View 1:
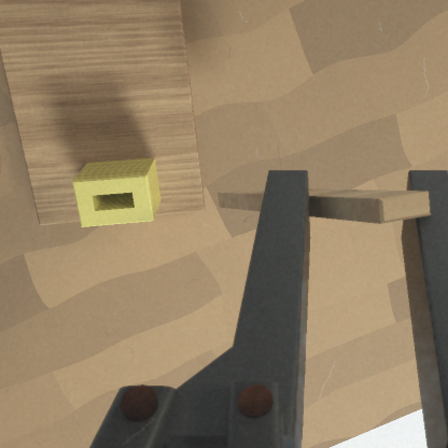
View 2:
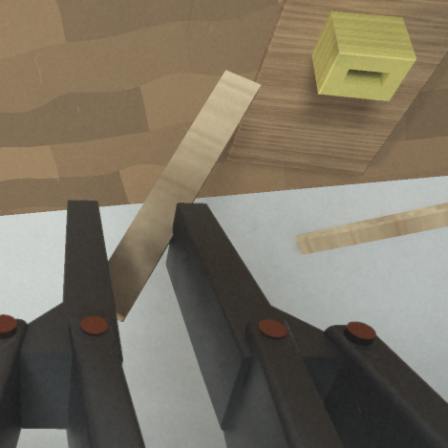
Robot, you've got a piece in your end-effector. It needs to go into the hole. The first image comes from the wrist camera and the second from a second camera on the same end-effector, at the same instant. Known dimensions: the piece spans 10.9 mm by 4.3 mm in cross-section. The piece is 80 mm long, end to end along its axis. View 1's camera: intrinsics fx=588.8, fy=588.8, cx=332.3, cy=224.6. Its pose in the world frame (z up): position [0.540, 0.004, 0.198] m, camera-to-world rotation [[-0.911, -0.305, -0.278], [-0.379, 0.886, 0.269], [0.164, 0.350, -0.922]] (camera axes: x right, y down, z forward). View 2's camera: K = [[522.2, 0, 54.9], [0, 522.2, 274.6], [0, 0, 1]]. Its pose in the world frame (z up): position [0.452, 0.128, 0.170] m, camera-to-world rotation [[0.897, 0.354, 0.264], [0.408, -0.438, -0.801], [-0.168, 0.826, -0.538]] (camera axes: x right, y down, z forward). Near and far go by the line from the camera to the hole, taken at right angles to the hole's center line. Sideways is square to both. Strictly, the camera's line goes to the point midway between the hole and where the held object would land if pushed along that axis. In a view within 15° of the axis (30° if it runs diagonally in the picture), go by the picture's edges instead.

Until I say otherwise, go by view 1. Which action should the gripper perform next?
Swing the piece's back end 16° left and 22° farther from the camera, pivoting on its tip. Shift the piece 32.8 mm left and 13.2 mm farther from the camera. Then slide it straight in.
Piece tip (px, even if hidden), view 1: [235, 197]
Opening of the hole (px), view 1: [113, 201]
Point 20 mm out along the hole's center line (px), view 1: [99, 225]
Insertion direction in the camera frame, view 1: [-0.16, -0.35, 0.92]
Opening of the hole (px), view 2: [365, 78]
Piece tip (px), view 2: [241, 81]
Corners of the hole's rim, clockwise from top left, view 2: [349, 69], [390, 73], [381, 87], [341, 83]
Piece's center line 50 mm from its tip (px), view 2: [160, 216]
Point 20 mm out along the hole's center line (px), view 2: [376, 124]
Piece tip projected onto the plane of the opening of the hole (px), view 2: [241, 66]
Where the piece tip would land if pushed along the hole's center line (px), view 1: [235, 190]
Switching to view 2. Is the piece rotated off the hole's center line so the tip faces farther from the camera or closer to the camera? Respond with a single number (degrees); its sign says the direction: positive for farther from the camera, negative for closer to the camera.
-2
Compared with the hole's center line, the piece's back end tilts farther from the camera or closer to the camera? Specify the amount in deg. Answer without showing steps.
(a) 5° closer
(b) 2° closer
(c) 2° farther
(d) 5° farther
c
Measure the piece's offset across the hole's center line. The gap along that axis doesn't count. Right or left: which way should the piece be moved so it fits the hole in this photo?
right
